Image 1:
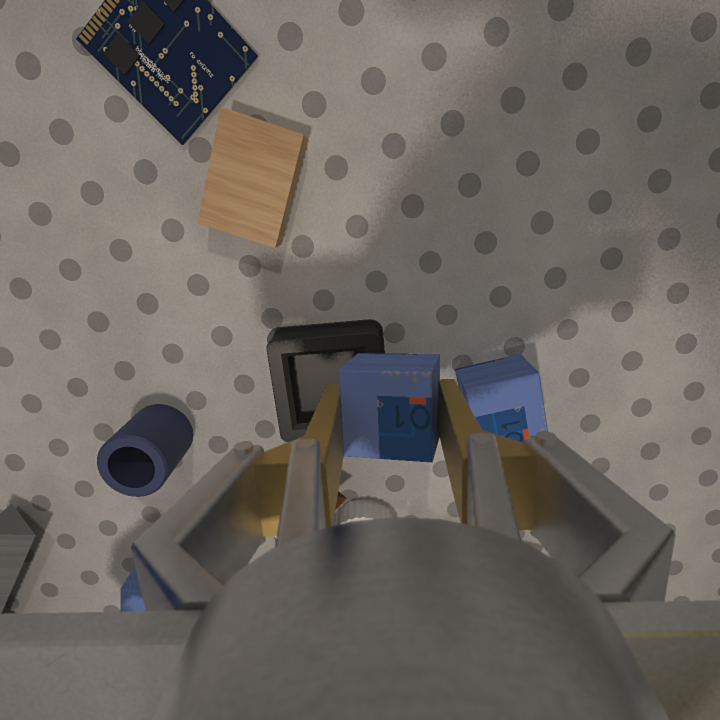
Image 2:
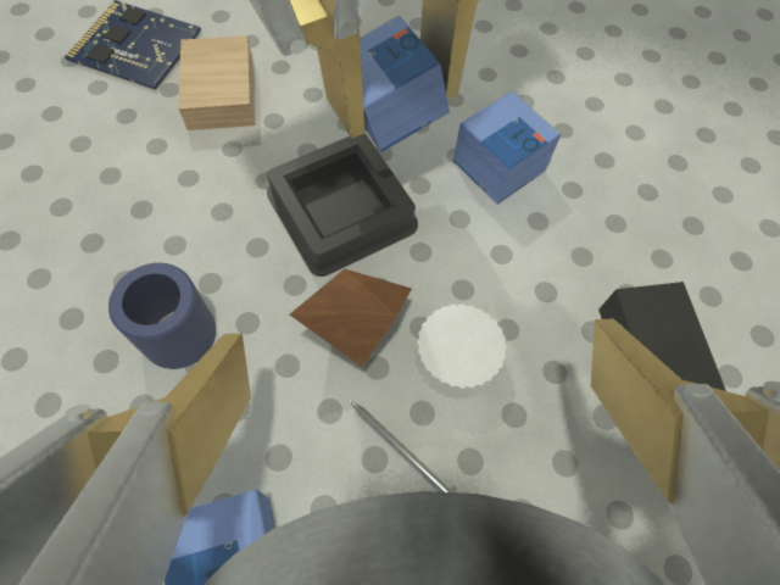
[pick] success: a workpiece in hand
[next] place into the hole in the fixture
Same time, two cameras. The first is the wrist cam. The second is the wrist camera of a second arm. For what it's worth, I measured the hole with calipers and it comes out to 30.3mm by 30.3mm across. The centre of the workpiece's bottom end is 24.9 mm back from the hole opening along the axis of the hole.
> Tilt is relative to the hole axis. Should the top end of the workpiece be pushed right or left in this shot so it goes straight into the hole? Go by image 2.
Right.
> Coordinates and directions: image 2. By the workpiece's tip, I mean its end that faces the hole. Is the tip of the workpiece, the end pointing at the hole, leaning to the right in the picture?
Yes
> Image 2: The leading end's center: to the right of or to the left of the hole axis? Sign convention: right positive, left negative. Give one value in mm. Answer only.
22.1
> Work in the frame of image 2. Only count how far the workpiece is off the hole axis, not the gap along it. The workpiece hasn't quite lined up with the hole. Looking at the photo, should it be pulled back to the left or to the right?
It should be pulled back to the left.
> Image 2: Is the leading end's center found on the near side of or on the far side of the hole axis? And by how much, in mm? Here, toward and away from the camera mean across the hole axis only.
Far side, 19.3 mm
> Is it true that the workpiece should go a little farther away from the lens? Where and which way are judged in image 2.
No
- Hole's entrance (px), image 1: x=327, y=389
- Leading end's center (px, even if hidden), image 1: x=399, y=392
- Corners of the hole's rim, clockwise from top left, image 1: x=286, y=358, x=361, y=351, x=367, y=419, x=296, y=425
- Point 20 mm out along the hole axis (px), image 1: x=323, y=409
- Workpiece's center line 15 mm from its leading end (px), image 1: x=391, y=406
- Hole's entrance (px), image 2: x=340, y=189
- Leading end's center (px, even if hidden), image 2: x=397, y=108
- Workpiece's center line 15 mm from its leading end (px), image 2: x=388, y=80
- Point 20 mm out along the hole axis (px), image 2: x=338, y=157
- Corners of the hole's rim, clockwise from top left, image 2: x=289, y=177, x=356, y=148, x=392, y=202, x=323, y=234
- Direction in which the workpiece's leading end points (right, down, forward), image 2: [0.22, 0.40, 0.89]
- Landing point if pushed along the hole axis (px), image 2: x=394, y=151
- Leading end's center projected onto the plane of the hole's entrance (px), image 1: x=395, y=369
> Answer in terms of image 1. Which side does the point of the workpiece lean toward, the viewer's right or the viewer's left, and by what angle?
The viewer's right, 14°
